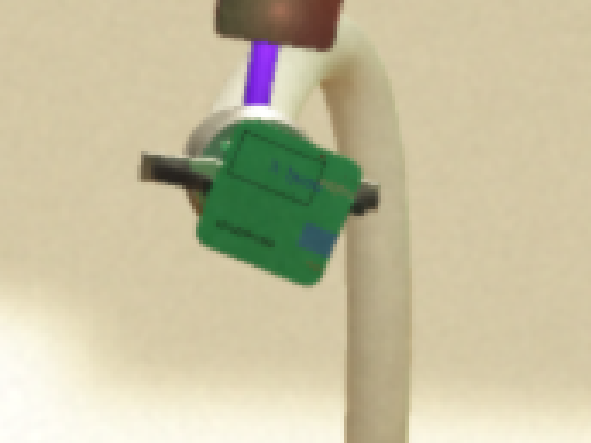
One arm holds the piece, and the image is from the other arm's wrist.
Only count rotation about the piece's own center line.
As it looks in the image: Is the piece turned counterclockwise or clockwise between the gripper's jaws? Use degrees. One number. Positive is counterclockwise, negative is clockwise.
-14
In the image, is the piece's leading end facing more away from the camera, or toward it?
toward
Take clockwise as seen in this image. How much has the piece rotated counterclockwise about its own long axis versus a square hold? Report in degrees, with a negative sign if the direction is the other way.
-14
